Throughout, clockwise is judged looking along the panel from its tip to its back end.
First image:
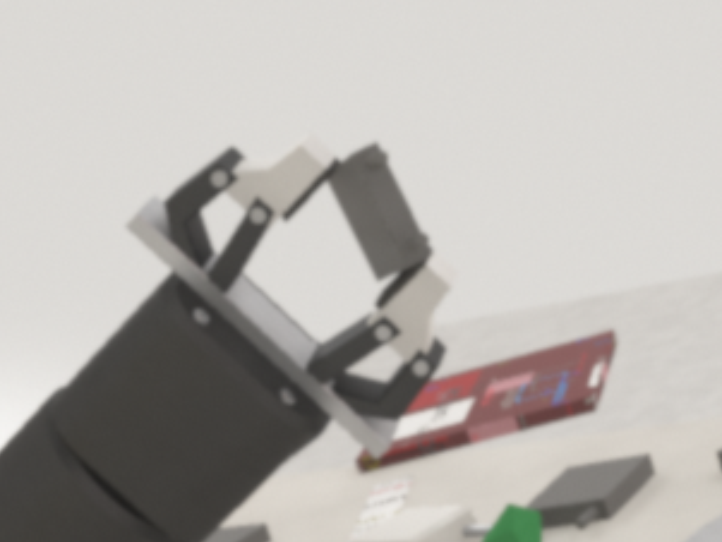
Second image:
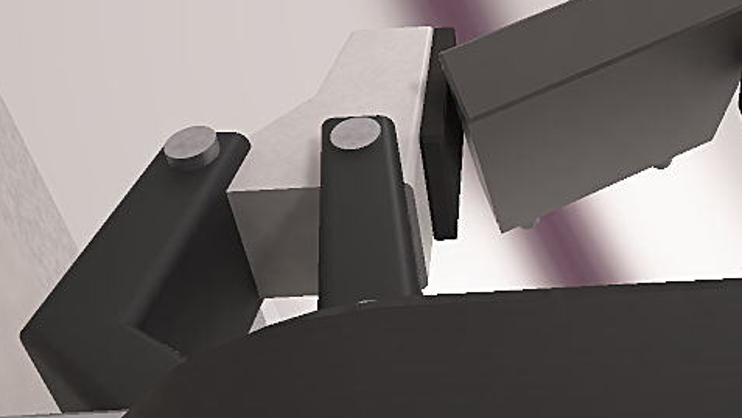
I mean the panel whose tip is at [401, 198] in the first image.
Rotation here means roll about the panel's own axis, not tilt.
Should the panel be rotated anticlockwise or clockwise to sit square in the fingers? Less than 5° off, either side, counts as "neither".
anticlockwise
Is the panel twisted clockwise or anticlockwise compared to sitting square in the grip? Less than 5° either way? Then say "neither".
clockwise
